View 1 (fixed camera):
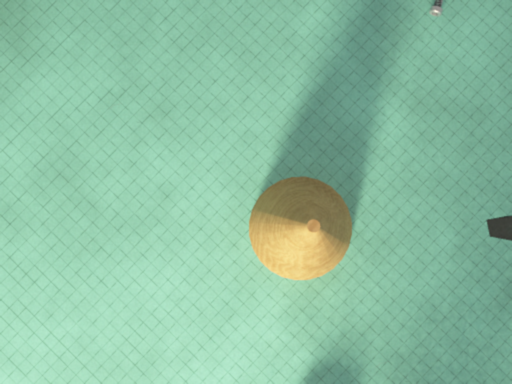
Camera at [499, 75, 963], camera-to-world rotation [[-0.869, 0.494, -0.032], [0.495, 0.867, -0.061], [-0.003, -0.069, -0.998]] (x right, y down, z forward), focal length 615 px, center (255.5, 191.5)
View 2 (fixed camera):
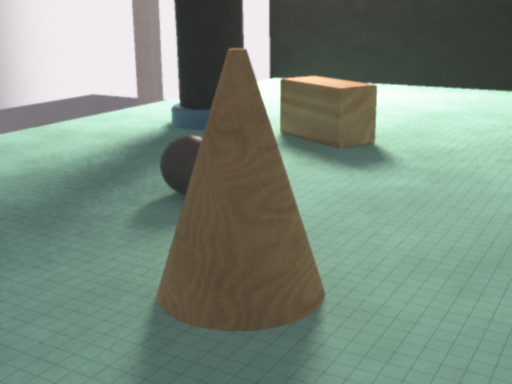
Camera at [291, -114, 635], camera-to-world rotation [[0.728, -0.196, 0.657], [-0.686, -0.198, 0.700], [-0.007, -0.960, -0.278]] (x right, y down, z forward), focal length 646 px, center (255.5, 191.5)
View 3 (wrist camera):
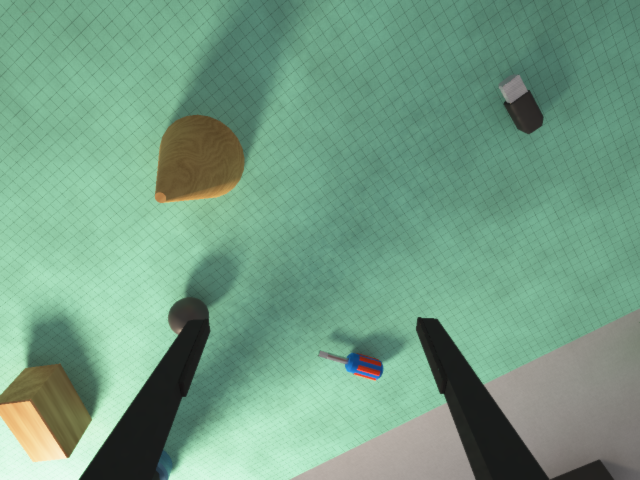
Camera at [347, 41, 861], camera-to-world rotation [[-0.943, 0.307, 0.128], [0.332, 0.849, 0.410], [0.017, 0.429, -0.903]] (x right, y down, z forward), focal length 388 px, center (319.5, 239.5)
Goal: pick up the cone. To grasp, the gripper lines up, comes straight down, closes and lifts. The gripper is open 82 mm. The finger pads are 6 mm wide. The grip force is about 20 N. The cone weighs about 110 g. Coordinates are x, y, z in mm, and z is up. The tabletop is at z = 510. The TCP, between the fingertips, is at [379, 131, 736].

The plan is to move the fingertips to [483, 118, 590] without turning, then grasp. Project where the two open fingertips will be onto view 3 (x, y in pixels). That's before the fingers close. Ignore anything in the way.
[123, 228] and [232, 228]

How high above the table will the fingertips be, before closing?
80 mm

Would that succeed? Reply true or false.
false
